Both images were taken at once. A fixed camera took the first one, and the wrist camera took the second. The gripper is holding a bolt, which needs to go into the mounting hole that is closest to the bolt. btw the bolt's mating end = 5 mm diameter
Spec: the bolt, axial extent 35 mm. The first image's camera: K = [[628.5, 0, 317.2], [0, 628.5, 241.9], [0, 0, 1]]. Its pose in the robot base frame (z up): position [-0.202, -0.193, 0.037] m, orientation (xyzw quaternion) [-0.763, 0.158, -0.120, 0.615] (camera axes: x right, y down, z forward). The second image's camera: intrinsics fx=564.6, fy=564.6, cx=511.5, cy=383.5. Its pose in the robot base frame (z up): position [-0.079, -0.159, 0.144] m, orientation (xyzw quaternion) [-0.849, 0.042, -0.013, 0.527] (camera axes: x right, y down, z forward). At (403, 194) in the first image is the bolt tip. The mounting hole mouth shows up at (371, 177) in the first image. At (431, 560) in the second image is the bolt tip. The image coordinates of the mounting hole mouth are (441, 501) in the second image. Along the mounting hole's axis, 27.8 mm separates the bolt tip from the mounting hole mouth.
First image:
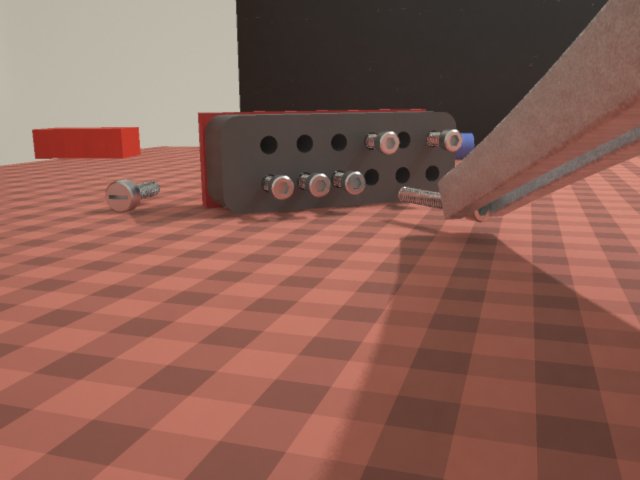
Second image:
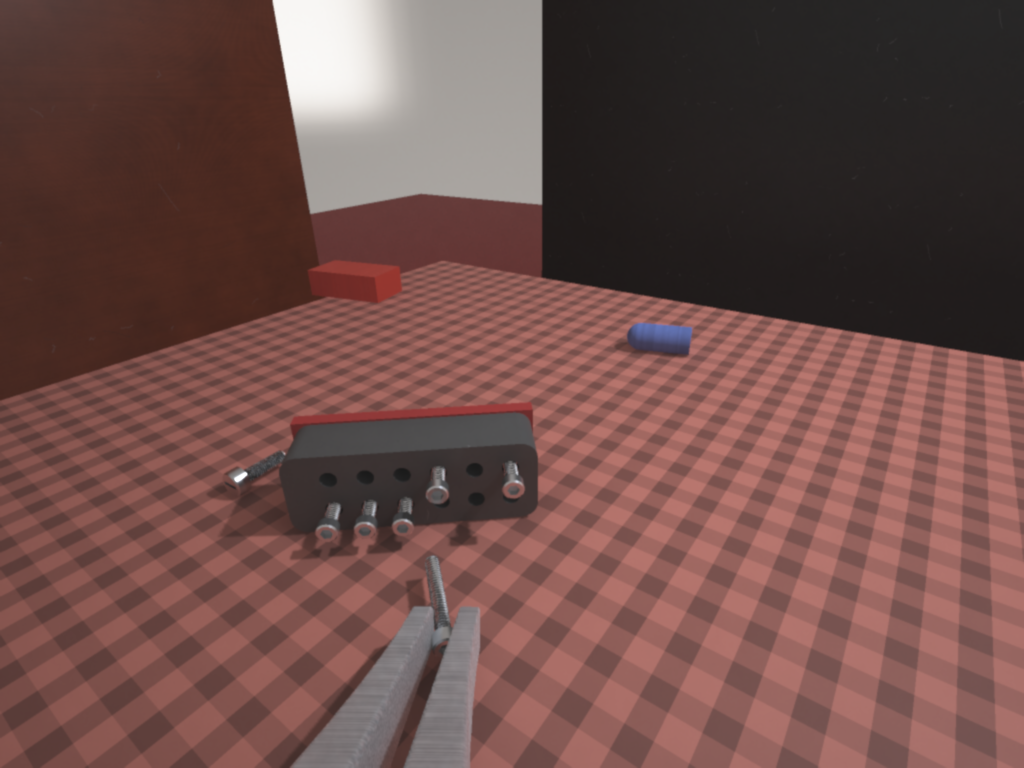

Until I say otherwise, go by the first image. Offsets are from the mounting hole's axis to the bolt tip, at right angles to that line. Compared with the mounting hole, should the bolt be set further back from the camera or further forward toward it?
Further back

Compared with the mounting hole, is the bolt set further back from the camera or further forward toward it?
Further forward

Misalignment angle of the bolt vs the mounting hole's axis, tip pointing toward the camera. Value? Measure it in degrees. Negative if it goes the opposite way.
+8.8

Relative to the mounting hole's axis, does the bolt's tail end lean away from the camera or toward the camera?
away

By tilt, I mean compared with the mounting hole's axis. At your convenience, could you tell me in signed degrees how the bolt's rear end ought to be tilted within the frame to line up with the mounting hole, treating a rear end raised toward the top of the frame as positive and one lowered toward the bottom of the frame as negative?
-1.8°

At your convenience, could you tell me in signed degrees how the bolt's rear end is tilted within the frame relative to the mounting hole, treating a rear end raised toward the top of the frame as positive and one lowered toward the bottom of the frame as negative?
+1.8°
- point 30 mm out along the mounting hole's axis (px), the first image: (414, 186)
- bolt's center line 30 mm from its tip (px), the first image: (469, 206)
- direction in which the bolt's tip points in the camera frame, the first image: [-0.53, -0.18, 0.83]
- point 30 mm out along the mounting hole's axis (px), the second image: (438, 558)
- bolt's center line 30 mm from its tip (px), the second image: (443, 634)
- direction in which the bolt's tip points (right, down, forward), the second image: [-0.24, -0.43, 0.87]
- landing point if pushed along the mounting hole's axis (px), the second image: (434, 507)
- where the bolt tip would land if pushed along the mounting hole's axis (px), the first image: (365, 184)

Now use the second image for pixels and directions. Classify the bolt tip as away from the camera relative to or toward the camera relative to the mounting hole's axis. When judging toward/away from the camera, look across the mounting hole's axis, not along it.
away

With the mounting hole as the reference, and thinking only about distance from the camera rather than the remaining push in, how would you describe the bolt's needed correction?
Closer to the camera
